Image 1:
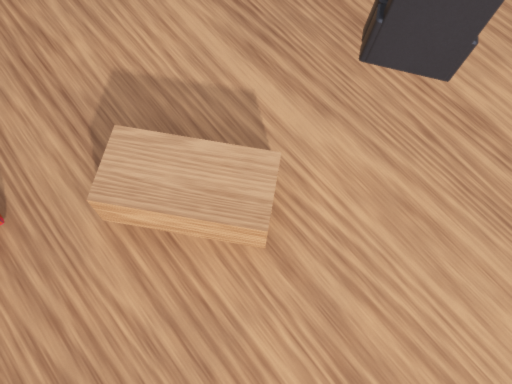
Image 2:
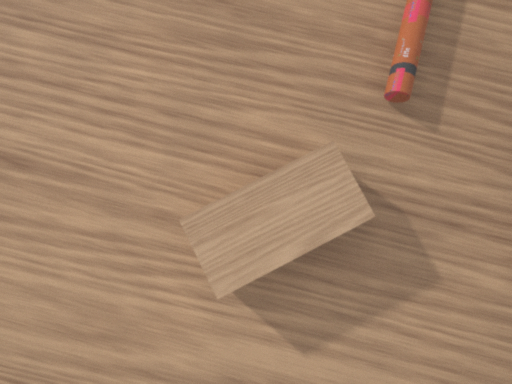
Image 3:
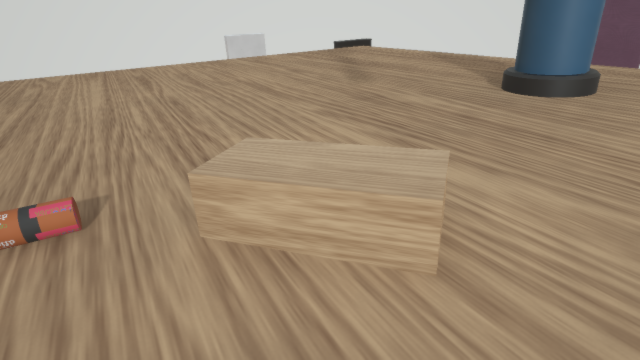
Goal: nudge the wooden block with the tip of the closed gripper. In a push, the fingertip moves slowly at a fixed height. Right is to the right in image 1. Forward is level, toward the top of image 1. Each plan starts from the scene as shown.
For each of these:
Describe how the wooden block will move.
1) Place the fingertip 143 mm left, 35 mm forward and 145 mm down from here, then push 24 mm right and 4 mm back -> It slides along with almost no turn.
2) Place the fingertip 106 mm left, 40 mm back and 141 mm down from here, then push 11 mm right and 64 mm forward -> It slides, and turns clockwise by about 20° (seen from above).
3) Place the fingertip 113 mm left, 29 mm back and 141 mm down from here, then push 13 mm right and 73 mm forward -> It slides, and turns clockwise by about 40° (seen from above).
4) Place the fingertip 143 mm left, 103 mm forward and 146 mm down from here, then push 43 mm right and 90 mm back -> It slides, and turns counterclockwise by about 45° (seen from above).
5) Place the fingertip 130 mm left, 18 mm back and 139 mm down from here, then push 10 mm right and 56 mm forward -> It slides, and turns clockwise by about 30° (seen from above).
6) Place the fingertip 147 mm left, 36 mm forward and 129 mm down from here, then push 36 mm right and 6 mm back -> It slides along with almost no turn.
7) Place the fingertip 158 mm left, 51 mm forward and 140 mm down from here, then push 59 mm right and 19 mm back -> It slides along with almost no turn.
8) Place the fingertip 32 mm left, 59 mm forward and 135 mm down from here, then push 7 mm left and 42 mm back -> It slides, and turns clockwise by about 25° (seen from above).
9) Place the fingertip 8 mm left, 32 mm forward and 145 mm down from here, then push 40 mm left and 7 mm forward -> It slides, and turns counterclockwise by about 10° (seen from above).
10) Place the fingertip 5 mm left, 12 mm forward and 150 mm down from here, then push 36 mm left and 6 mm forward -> It slides along with almost no turn.
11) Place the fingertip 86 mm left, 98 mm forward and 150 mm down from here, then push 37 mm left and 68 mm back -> It slides, and turns counterclockwise by about 30° (seen from above).
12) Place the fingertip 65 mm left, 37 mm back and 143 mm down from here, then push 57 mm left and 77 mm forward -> It slides, and turns clockwise by about 30° (seen from above).
